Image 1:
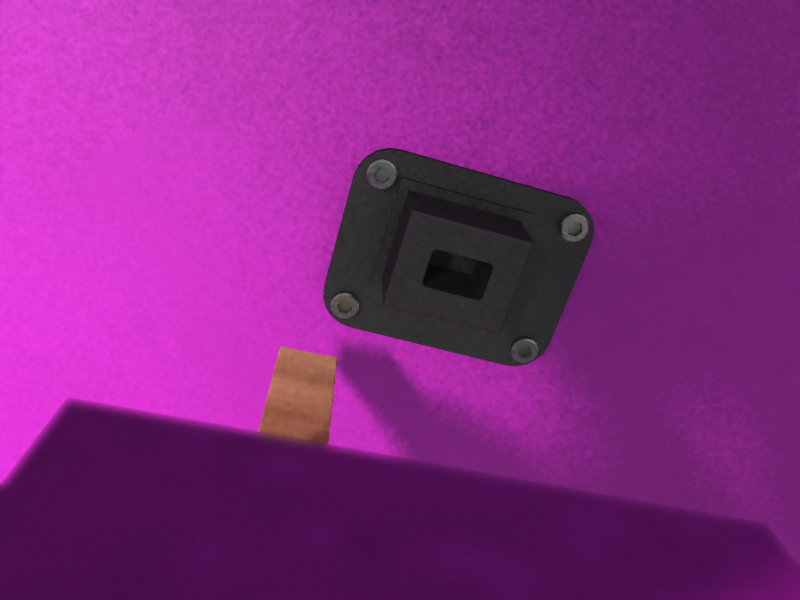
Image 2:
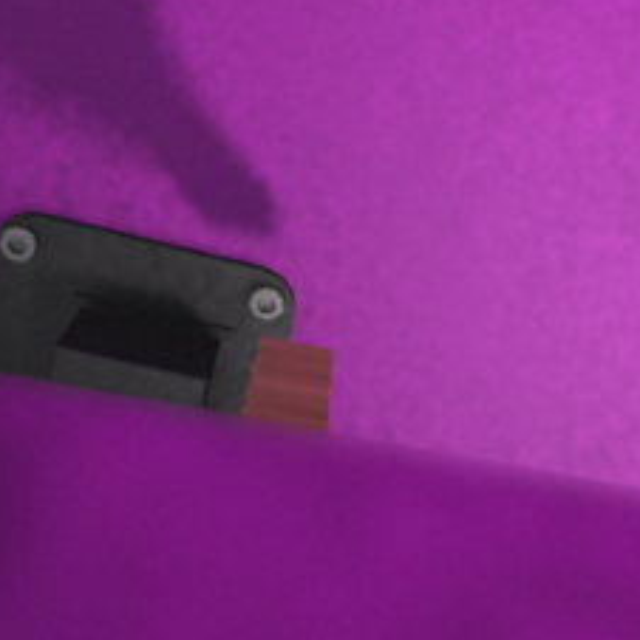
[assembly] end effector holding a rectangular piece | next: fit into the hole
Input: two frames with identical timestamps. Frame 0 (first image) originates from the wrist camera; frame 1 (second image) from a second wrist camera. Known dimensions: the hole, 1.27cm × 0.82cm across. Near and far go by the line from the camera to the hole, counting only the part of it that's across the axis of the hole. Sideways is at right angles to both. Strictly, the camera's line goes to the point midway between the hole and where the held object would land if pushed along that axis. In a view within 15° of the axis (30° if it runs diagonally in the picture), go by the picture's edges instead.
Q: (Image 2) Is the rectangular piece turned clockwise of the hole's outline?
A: No.

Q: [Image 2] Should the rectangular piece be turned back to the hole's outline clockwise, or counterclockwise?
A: clockwise

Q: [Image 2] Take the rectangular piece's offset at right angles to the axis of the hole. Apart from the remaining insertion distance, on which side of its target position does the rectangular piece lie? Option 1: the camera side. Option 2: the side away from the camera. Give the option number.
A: 1

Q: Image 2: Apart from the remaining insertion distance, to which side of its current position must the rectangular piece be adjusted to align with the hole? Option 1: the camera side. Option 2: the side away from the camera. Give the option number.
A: 2
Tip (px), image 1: (305, 366)
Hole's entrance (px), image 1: (457, 275)
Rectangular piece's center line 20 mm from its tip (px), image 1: (294, 427)
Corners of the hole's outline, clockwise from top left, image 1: (433, 248), (494, 264), (481, 301), (420, 285)
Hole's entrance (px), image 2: (121, 416)
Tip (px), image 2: (293, 361)
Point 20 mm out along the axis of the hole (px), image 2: (86, 489)
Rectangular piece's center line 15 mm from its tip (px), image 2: (285, 411)
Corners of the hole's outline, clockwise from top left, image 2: (86, 387), (163, 404), (154, 445), (78, 429)
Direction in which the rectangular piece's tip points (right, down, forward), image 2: [-0.05, -0.34, 0.94]
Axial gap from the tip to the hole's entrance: 10 mm
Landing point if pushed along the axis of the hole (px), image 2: (297, 333)
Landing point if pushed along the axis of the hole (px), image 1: (309, 343)
